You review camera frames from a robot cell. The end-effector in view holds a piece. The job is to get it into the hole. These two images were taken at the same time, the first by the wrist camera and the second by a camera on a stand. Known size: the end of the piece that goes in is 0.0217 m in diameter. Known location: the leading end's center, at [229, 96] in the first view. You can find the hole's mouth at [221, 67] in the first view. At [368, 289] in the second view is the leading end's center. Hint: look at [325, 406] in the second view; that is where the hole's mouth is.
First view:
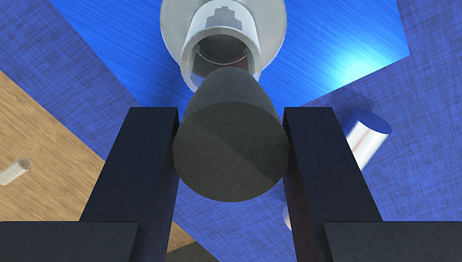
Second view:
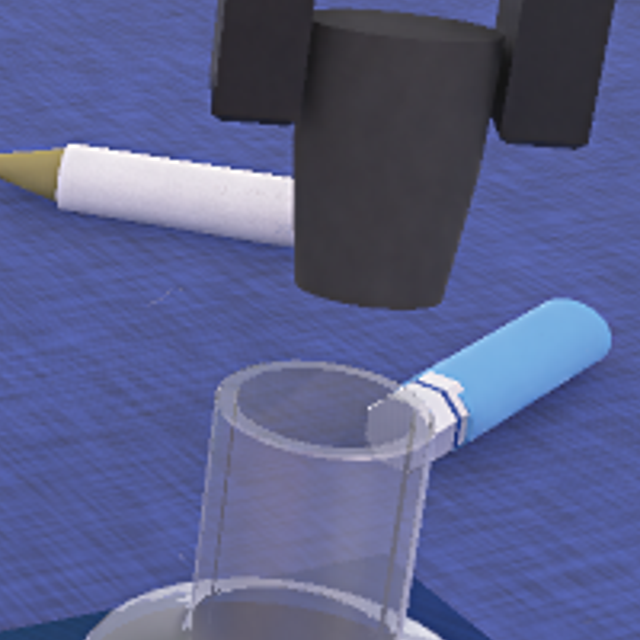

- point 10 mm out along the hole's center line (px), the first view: [220, 81]
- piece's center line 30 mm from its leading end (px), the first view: [231, 151]
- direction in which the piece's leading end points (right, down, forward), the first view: [-0.01, -0.46, 0.89]
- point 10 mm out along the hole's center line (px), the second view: [335, 332]
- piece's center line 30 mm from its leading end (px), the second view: [401, 40]
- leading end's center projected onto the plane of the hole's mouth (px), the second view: [350, 413]
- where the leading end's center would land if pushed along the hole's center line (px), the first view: [230, 71]
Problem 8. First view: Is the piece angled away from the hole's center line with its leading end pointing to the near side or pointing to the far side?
far side
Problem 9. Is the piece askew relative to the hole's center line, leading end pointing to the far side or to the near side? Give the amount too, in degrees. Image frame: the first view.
far side, 8 deg
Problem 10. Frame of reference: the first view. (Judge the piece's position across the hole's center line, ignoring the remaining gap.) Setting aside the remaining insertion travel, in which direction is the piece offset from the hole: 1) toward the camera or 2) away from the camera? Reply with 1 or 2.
2
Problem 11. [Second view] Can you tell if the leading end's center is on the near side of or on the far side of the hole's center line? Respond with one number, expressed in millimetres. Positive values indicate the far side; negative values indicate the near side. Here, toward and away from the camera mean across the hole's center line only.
-1.0
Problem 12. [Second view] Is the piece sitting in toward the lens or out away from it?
in
